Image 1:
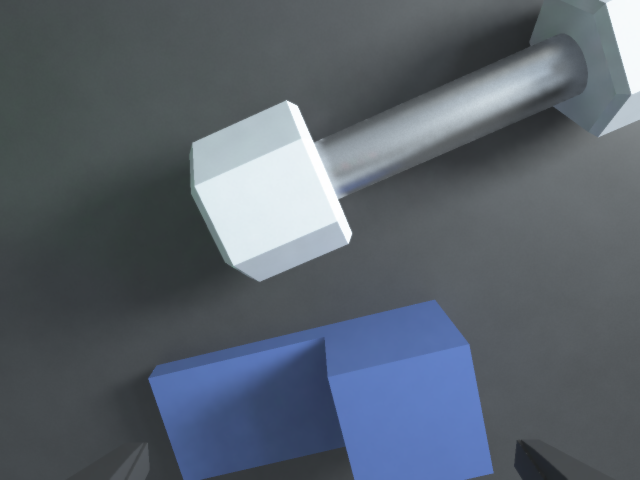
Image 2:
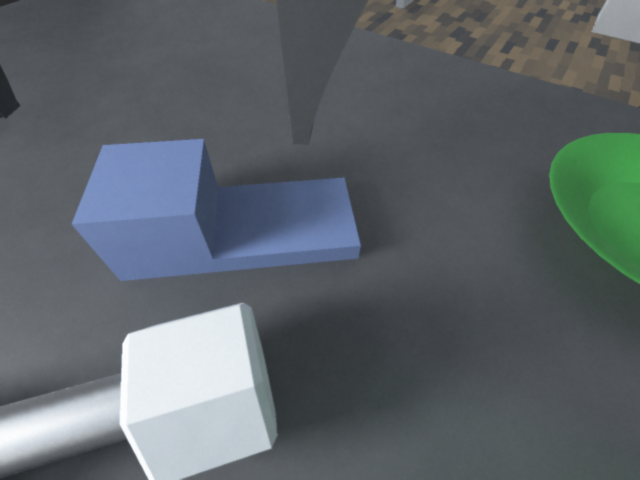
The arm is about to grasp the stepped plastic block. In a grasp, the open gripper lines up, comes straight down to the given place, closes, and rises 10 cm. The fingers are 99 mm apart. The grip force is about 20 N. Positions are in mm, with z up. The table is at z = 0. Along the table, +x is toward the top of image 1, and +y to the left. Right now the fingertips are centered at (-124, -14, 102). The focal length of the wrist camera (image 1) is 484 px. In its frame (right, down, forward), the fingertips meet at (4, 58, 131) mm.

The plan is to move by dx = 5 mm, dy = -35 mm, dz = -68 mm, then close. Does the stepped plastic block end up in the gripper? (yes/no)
no

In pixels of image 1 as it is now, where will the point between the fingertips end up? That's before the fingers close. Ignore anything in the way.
(410, 334)

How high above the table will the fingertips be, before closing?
33 mm

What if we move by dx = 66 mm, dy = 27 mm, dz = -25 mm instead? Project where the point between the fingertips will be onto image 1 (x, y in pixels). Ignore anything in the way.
(236, 199)

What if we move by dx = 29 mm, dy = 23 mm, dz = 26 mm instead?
(229, 411)

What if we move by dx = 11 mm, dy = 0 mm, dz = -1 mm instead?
(333, 416)

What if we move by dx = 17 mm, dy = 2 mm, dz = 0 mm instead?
(324, 396)
